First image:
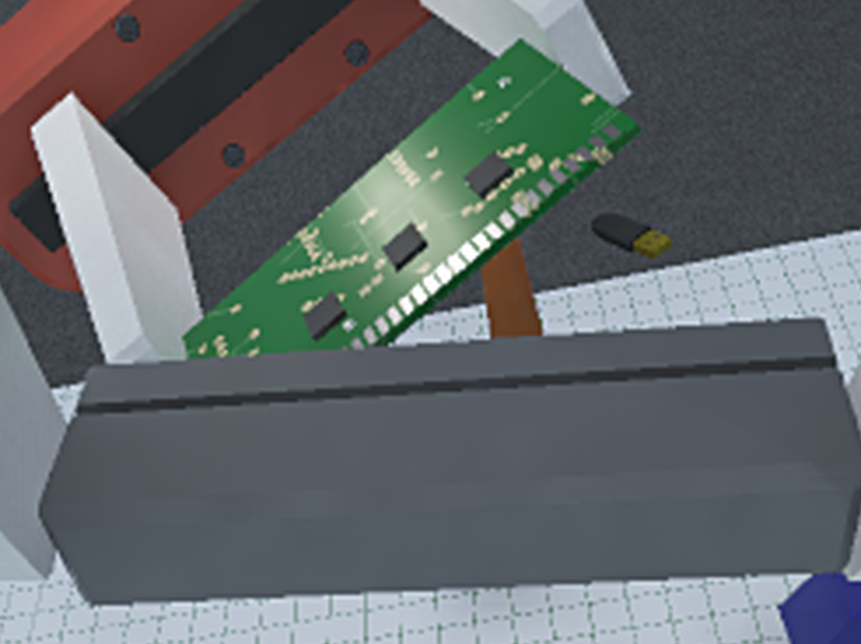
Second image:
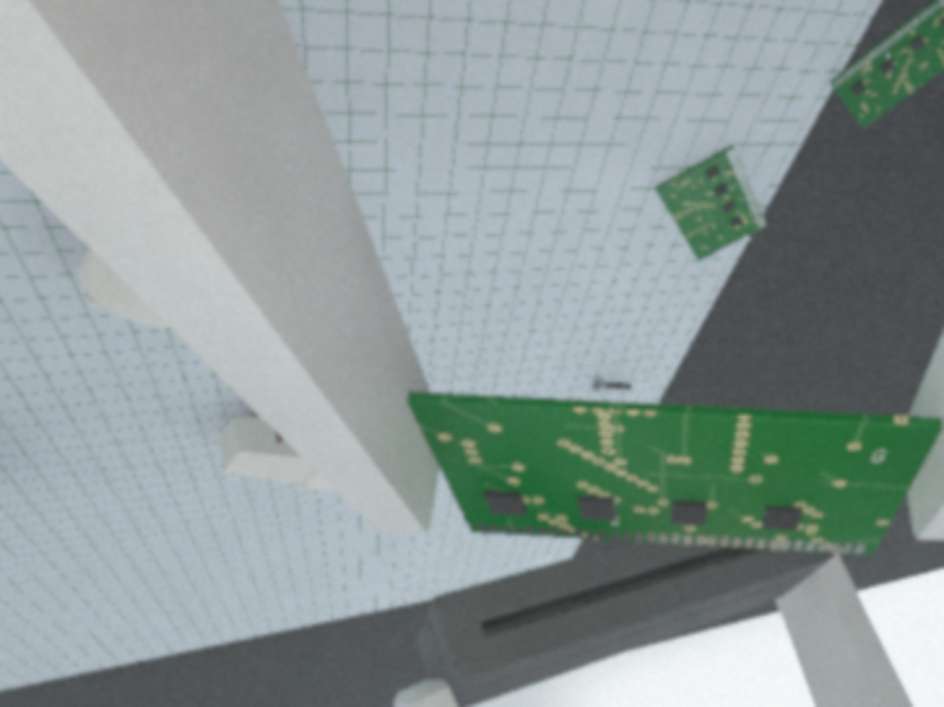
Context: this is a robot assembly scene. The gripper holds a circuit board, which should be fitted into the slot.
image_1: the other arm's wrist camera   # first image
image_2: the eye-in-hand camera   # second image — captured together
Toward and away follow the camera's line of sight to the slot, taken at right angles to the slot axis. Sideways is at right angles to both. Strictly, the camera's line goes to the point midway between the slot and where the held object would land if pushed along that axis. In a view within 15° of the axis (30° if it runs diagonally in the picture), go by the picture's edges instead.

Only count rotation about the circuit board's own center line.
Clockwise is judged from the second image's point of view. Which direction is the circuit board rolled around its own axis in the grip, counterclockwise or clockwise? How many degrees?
clockwise, 3°
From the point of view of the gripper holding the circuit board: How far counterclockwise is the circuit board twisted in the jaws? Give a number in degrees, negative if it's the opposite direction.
-3
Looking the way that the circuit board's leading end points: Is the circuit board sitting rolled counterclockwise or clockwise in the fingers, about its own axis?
clockwise
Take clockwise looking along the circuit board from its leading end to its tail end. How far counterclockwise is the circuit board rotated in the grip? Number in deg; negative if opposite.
+3
